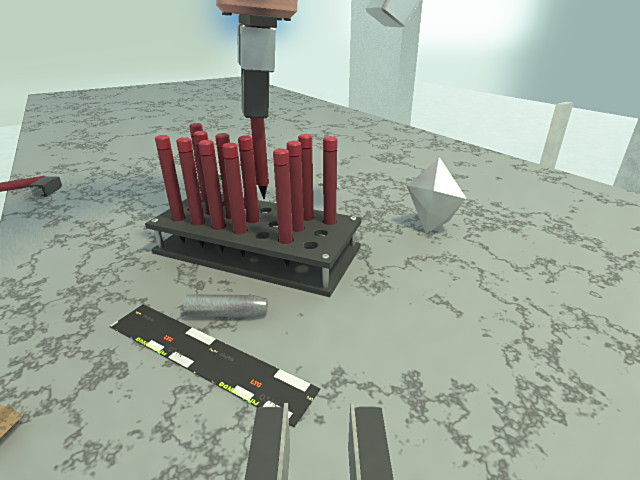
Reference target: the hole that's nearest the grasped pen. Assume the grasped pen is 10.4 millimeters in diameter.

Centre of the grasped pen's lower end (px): (264, 199)
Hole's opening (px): (265, 210)
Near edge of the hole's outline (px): (265, 212)
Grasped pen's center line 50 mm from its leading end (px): (259, 140)
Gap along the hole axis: 10.4 mm
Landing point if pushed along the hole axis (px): (265, 210)
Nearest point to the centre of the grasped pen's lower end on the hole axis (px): (264, 198)
